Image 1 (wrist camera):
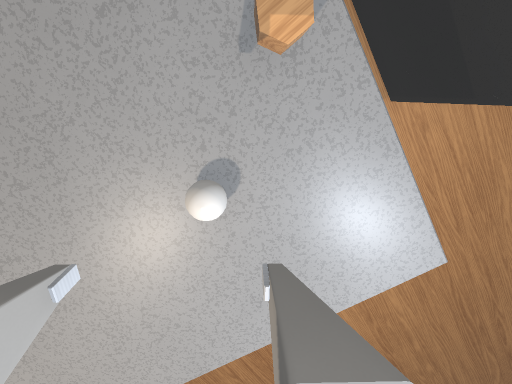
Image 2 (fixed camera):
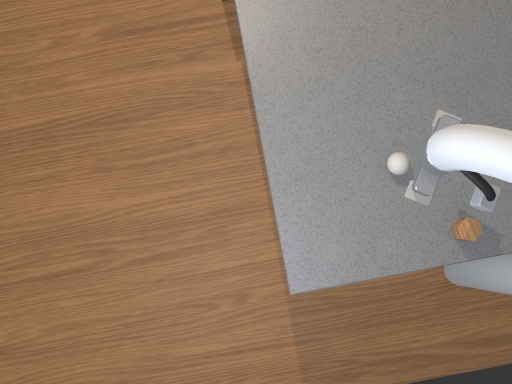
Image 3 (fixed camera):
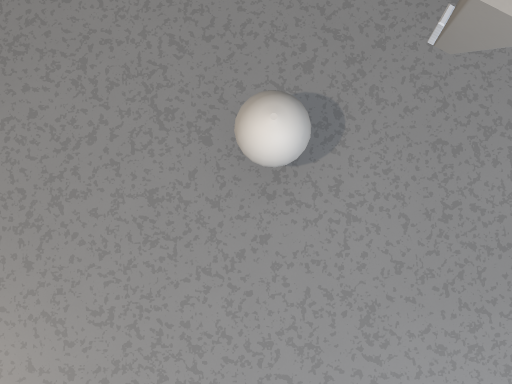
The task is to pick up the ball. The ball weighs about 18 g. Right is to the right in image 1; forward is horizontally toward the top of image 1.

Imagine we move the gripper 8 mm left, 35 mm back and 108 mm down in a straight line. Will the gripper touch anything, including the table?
No
